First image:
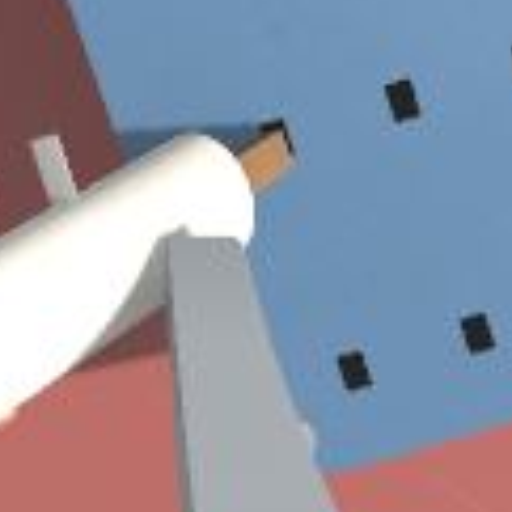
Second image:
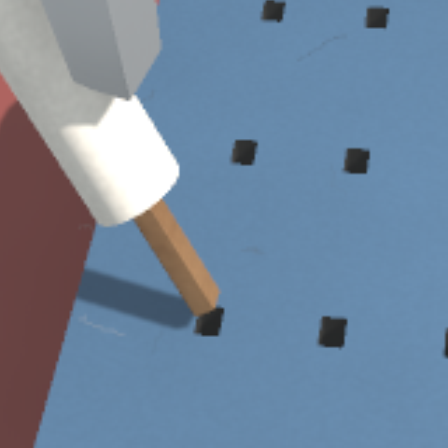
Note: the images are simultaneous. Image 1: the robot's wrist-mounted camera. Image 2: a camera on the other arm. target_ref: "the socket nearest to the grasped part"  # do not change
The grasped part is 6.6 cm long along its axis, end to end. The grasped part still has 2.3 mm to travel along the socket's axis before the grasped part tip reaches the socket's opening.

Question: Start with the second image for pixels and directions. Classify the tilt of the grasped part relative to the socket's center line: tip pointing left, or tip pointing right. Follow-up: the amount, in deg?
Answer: right, 27°

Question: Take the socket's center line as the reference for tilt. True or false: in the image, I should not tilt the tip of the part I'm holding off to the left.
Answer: False

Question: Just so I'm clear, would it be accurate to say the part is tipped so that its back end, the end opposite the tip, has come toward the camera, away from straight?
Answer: No

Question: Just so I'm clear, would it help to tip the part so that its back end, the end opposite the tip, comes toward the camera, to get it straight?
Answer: Yes

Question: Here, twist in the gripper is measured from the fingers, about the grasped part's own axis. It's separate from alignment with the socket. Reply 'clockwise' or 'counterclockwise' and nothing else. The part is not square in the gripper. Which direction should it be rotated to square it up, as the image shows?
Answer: clockwise

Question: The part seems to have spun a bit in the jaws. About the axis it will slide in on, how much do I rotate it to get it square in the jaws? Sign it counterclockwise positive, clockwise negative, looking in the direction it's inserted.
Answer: -23°

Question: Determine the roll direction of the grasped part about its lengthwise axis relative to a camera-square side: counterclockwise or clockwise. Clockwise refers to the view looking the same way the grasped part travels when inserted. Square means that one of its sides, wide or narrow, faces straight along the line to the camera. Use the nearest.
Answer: clockwise

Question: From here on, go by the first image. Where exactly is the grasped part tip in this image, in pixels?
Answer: [277, 150]

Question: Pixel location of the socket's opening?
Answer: [275, 140]

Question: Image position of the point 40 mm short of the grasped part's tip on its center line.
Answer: [32, 304]

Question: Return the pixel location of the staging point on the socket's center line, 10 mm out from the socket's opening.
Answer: [288, 187]

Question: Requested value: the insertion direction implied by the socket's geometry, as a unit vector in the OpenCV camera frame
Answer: [0.00, -0.23, 0.97]

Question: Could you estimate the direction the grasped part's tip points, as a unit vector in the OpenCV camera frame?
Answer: [0.56, -0.13, 0.82]

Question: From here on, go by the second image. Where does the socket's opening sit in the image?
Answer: [209, 320]

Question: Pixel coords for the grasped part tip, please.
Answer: [207, 304]

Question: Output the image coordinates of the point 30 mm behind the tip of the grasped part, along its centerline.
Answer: [44, 45]

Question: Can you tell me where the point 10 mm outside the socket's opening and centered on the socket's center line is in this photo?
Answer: [205, 249]

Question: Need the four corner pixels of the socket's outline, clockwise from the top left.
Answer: [199, 305], [224, 307], [219, 336], [193, 334]

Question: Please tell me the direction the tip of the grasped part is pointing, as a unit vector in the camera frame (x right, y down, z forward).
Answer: [0.50, 0.78, 0.39]

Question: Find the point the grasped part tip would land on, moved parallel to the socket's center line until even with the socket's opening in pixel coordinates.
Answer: [208, 320]

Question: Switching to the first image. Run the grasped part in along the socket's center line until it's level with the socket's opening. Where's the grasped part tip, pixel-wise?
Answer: [274, 140]
